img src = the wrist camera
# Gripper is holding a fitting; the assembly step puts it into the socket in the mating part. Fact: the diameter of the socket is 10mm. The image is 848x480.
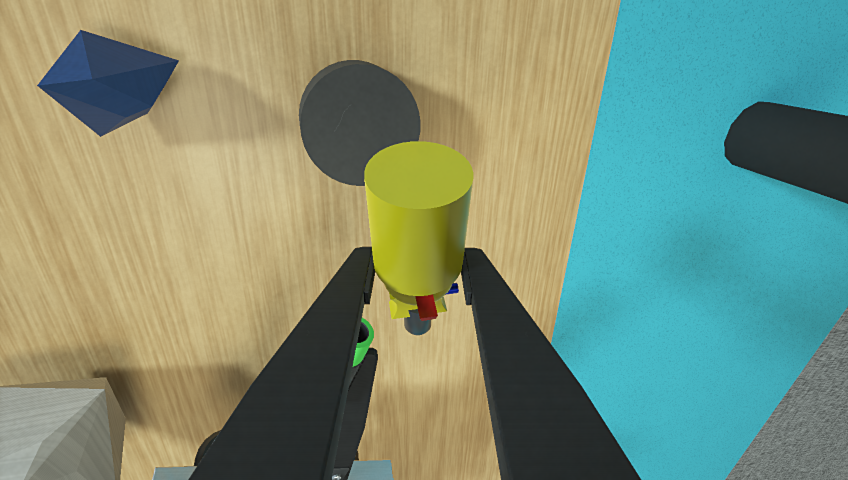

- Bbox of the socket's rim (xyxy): [341, 319, 368, 342]

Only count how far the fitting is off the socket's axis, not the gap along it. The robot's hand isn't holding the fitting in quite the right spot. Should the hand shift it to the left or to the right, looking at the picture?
It should shift it to the left.

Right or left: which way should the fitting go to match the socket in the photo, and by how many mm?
Left, 18.4 mm
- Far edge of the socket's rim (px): (360, 321)
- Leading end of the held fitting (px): (417, 323)
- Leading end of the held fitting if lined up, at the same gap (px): (366, 306)

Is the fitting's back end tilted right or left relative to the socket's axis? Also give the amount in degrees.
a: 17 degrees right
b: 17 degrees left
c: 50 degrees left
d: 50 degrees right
b

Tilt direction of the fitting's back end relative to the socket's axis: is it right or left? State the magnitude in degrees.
Left, 17 degrees
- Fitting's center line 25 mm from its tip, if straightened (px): (447, 274)
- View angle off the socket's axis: 41 degrees

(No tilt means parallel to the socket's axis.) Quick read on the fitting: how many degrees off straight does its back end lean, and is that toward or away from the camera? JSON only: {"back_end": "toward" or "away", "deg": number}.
{"back_end": "toward", "deg": 16}

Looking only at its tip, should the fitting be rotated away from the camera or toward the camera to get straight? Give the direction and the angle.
Toward the camera, 16°
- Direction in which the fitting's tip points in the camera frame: [-0.01, 0.69, 0.73]
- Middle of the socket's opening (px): (354, 330)
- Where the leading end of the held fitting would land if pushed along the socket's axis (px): (403, 346)
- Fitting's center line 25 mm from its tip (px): (418, 279)
